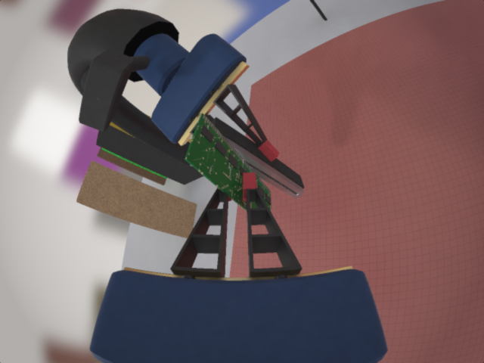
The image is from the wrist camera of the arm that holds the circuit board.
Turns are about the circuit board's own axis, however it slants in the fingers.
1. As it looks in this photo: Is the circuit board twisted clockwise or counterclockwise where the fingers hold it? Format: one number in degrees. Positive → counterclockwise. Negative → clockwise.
31
